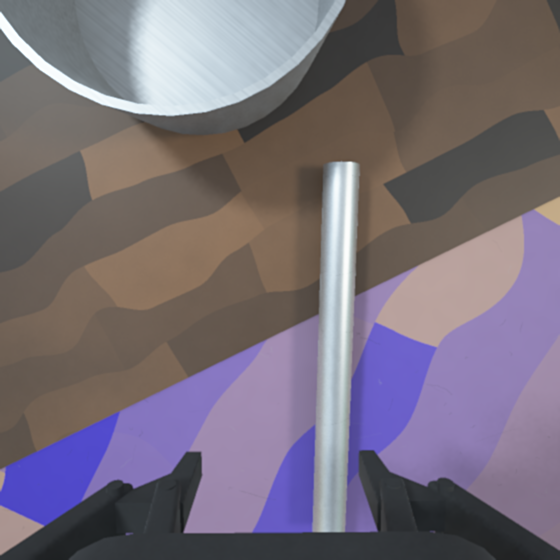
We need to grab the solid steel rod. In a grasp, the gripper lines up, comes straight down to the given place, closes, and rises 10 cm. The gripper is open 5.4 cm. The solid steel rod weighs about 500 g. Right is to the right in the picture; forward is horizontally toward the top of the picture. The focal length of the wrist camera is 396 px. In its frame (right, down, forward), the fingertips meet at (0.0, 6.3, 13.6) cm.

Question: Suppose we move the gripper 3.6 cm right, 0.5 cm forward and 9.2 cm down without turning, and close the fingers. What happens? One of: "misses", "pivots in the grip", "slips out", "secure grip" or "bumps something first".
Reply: secure grip

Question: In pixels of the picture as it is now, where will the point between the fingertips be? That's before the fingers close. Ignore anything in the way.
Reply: (342, 364)

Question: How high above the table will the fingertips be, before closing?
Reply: 0.9 cm
